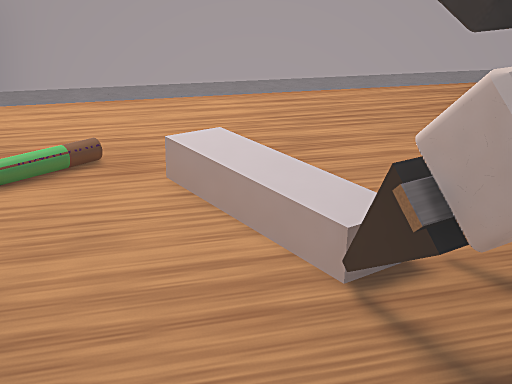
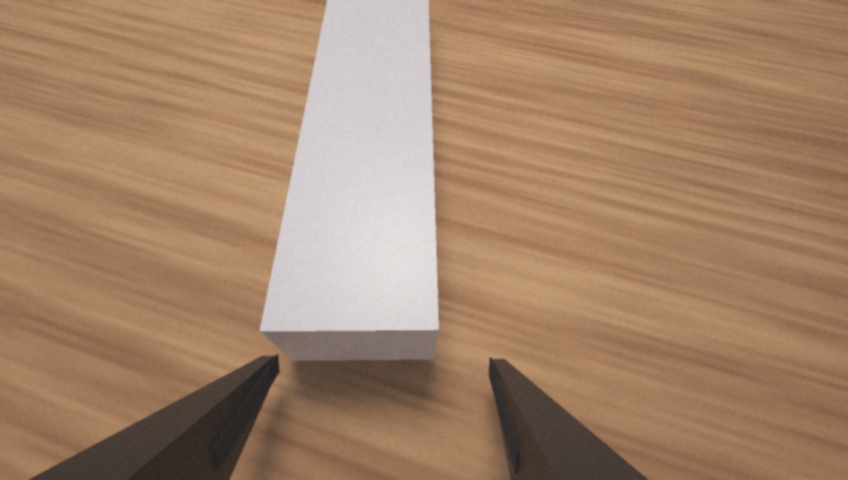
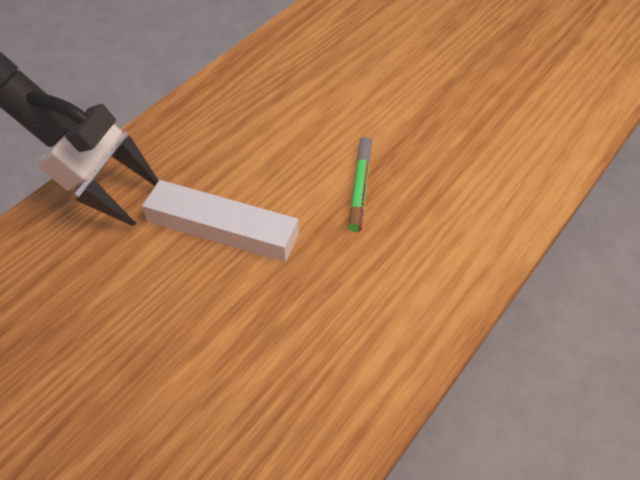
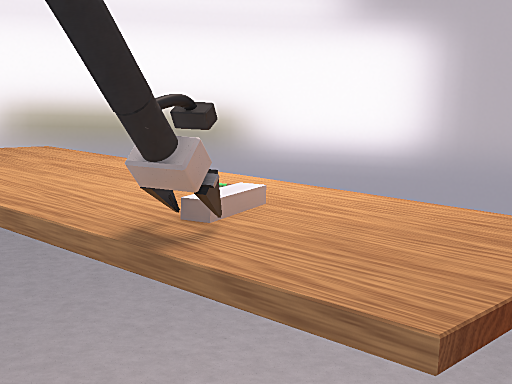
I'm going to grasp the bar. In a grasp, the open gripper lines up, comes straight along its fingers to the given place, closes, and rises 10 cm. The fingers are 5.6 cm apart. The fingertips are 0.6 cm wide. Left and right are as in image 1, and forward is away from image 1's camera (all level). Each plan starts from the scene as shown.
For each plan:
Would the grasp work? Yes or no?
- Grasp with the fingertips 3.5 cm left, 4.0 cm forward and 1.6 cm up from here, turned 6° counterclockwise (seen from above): Yes
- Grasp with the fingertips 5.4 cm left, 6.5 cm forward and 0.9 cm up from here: Yes
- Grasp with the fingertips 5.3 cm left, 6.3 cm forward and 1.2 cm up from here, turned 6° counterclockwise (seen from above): Yes
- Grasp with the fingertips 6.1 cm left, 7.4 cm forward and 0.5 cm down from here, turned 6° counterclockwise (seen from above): Yes
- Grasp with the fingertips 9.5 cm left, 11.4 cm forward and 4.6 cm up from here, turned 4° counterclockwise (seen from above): No
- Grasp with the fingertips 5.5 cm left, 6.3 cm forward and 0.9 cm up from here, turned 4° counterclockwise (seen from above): Yes
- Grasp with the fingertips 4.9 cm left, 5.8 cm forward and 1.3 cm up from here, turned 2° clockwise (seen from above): Yes
